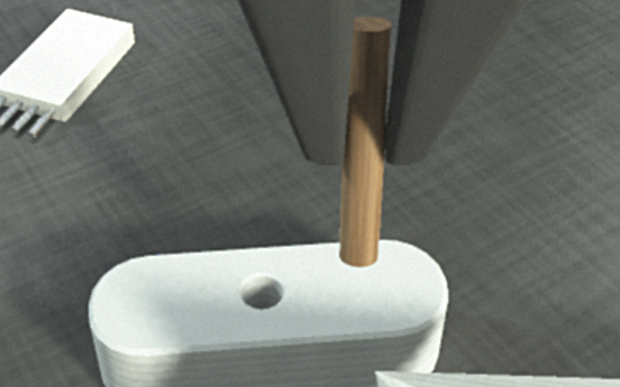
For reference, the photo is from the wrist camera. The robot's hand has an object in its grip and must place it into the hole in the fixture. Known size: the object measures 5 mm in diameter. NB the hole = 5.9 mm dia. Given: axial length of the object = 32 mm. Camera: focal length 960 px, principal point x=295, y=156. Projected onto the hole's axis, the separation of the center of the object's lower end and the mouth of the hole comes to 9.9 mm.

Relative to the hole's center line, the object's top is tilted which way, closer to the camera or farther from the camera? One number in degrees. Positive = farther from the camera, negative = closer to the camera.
15
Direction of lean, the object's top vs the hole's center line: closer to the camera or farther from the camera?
Farther
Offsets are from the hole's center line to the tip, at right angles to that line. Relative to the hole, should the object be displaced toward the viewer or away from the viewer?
Away from the viewer
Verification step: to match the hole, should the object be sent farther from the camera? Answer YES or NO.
YES
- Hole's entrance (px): x=262, y=290
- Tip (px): x=358, y=256
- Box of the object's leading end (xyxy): [339, 245, 378, 267]
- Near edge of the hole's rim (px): x=261, y=307
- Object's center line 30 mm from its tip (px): x=368, y=37
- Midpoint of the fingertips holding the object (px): x=363, y=150
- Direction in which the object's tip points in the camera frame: [-0.01, 0.89, 0.46]
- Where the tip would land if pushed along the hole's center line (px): x=355, y=304
